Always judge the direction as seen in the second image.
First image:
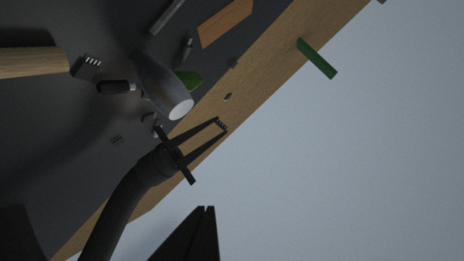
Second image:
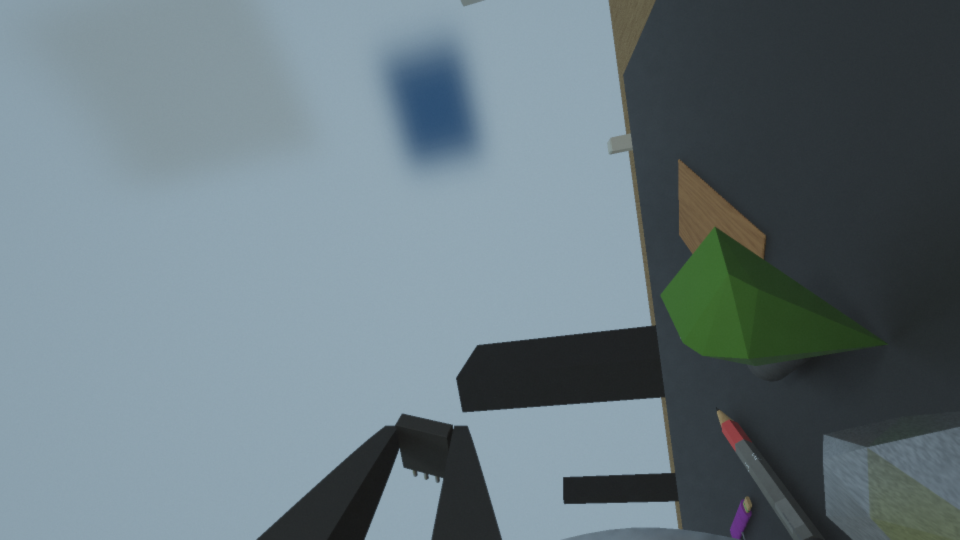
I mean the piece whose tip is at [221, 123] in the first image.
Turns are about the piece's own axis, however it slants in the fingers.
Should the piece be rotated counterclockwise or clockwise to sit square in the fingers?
Counterclockwise

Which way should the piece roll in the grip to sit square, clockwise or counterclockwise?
Counterclockwise
